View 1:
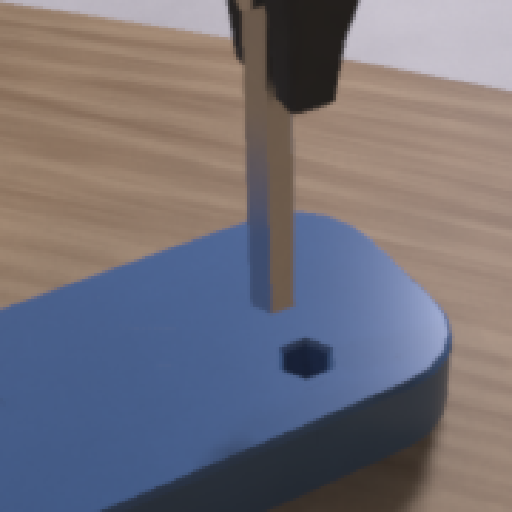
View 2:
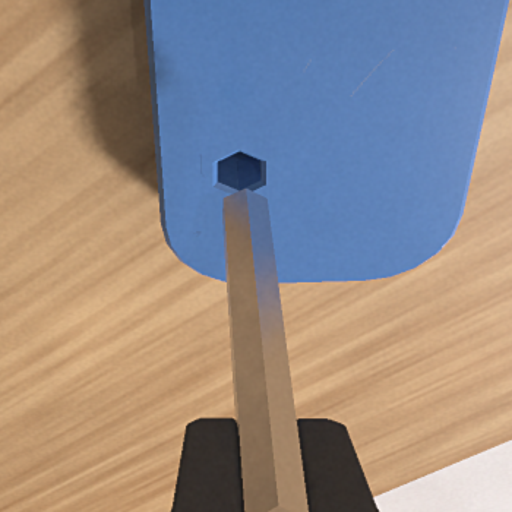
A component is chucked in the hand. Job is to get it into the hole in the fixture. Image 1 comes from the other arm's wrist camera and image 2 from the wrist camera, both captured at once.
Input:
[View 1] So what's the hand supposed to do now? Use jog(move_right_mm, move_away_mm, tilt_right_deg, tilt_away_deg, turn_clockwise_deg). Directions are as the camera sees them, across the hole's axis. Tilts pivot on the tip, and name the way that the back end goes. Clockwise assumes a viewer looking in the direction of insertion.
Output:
jog(3.6, 2.2, 0, 0, -3)
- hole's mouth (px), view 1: [305, 358]
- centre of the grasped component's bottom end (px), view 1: [273, 300]
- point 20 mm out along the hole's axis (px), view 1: [305, 221]
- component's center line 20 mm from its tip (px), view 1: [269, 149]
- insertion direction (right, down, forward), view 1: [-0.02, 0.75, 0.66]
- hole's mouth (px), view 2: [239, 174]
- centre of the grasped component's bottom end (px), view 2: [244, 205]
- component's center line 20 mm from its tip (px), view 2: [258, 351]
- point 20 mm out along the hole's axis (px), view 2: [250, 295]
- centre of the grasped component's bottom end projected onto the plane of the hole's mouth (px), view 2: [238, 146]
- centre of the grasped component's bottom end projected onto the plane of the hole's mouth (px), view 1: [275, 371]
